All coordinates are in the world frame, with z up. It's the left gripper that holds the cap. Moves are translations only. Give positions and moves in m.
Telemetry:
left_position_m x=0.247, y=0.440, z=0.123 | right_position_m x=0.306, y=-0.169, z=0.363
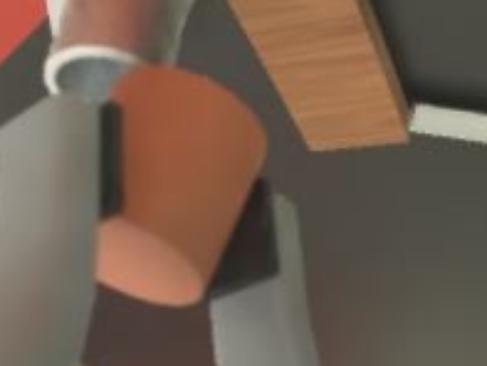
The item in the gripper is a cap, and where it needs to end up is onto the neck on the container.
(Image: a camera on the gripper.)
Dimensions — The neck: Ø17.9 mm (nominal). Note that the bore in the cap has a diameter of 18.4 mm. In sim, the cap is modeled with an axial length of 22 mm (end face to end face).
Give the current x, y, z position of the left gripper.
x=0.247, y=0.440, z=0.123

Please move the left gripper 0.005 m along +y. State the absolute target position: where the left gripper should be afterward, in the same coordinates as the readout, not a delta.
x=0.247, y=0.445, z=0.123
